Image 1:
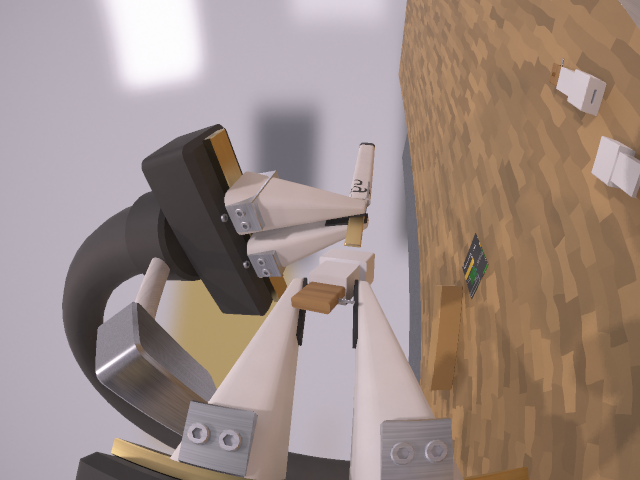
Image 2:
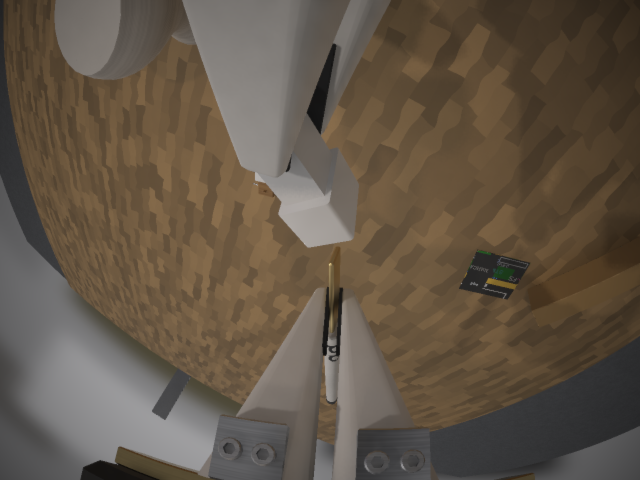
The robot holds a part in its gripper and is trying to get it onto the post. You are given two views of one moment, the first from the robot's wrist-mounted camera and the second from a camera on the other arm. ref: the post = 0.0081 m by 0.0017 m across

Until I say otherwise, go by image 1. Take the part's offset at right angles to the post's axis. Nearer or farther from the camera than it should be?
nearer
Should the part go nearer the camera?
No
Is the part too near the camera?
Yes
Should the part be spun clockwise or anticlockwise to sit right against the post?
clockwise
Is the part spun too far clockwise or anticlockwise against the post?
anticlockwise
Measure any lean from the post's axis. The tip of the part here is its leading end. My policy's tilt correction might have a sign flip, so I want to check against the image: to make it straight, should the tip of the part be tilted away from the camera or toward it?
The tip should be tilted toward the camera.
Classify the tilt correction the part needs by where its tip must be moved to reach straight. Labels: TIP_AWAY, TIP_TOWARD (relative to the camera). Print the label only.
TIP_TOWARD
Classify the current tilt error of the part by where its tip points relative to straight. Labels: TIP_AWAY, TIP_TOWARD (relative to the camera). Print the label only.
TIP_AWAY
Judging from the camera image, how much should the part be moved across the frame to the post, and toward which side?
1 mm toward the left
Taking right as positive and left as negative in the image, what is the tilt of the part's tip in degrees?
15°
